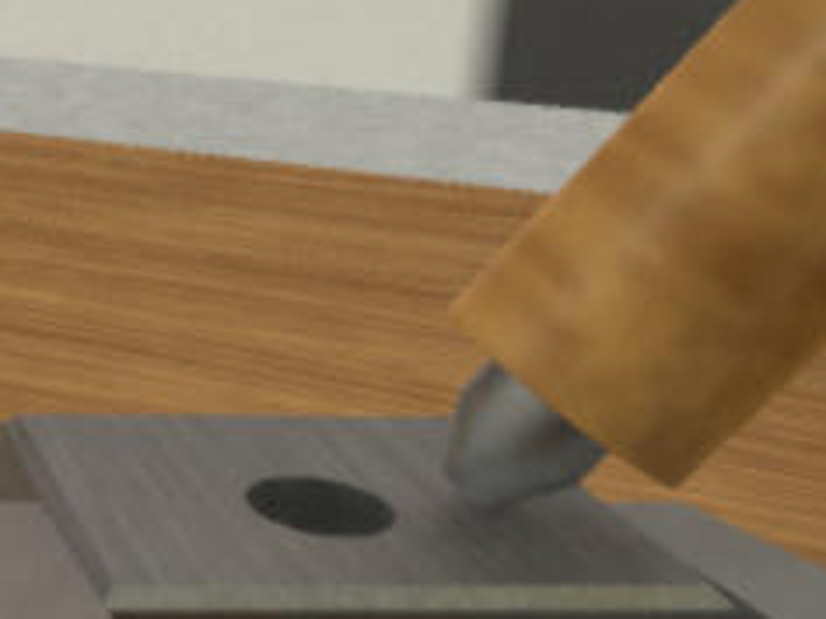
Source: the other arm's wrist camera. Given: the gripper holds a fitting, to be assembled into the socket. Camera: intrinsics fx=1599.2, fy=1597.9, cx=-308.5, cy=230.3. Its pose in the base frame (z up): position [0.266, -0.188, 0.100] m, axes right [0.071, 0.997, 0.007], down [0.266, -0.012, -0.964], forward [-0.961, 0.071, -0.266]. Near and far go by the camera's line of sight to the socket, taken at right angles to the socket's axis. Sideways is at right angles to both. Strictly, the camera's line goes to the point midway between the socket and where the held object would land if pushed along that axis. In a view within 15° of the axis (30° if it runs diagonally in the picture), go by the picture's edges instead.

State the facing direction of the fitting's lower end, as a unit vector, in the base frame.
[-0.16, -0.53, -0.83]

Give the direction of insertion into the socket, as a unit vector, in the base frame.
[0.00, 0.00, -1.00]

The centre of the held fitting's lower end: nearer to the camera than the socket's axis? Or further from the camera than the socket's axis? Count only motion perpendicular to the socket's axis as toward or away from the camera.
Further

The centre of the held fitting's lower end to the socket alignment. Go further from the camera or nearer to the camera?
Nearer

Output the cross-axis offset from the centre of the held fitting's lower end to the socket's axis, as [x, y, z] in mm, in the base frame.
[-0.6, -8.7, 0.0]

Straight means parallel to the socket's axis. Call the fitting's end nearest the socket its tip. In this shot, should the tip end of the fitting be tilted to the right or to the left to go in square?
It should be tilted to the right.

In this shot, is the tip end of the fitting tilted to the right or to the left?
It's tilted to the left.

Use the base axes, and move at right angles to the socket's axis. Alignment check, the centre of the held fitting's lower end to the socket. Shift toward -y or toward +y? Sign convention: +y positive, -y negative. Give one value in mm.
-8.7
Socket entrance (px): [319, 505]
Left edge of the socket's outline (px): [246, 492]
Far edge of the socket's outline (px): [325, 479]
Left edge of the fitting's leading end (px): [438, 465]
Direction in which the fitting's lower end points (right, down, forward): [-0.55, 0.77, 0.33]
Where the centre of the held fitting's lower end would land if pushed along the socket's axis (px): [463, 506]
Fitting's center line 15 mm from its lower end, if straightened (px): [501, 247]
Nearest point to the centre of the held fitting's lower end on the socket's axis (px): [322, 487]
